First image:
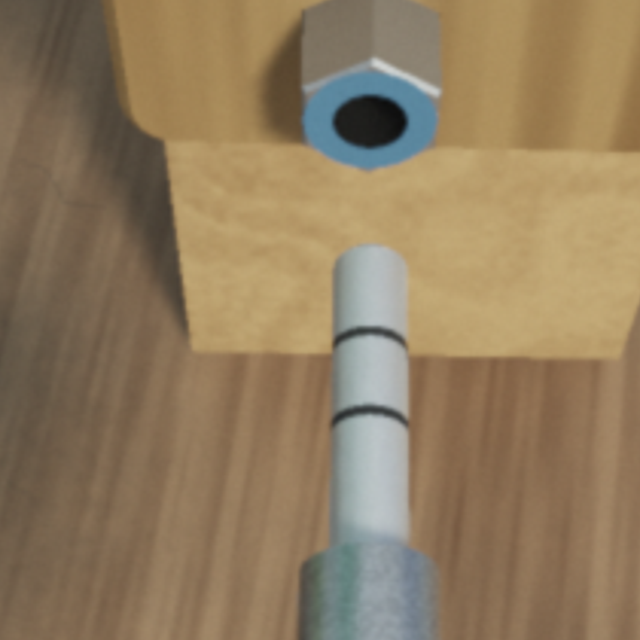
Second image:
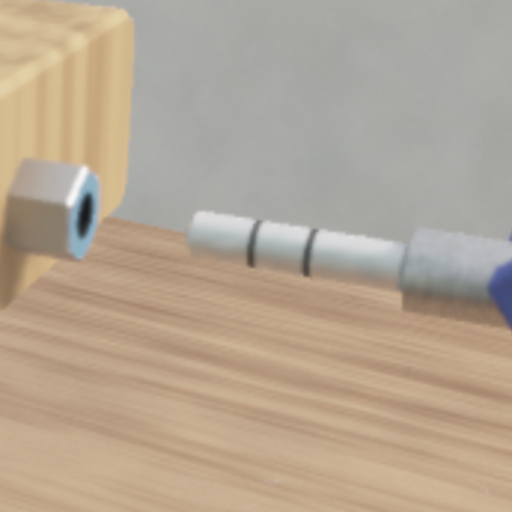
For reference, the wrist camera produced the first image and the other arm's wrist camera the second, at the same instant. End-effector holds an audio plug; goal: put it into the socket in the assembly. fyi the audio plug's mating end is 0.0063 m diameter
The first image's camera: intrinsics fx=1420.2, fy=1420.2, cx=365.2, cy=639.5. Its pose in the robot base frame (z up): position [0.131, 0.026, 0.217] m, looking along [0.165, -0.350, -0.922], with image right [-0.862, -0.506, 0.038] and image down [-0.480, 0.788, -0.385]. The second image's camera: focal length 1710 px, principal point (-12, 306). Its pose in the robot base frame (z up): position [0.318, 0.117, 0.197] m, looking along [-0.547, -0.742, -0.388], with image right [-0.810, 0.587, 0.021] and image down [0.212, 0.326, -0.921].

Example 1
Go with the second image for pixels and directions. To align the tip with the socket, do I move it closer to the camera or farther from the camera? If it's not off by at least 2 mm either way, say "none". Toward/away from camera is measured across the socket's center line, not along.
none

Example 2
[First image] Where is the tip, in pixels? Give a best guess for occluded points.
(369, 260)

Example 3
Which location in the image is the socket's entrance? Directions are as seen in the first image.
(370, 122)

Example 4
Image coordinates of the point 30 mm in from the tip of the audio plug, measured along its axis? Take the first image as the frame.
(369, 574)

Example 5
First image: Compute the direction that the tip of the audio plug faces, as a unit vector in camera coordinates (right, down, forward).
[0.00, -0.92, 0.39]

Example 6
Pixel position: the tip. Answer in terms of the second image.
(189, 233)

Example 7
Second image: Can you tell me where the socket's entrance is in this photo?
(84, 215)

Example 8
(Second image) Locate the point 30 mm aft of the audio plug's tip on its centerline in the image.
(410, 269)

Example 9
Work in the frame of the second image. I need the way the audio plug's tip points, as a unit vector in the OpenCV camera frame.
[-0.91, -0.17, 0.37]

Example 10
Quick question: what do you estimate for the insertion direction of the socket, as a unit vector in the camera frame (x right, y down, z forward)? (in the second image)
[-0.92, -0.17, 0.36]

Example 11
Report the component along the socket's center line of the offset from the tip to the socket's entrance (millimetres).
15.2 mm

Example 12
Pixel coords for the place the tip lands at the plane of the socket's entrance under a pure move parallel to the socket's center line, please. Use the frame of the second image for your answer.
(84, 216)

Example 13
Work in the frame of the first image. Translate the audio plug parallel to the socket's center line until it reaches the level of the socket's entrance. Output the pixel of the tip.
(368, 122)

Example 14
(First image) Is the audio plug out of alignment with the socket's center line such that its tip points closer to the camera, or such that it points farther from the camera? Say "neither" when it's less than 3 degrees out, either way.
neither

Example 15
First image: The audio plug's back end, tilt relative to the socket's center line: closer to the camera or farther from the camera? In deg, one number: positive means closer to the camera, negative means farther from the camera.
0

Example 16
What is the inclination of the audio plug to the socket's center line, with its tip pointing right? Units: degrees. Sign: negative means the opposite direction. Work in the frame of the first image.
0
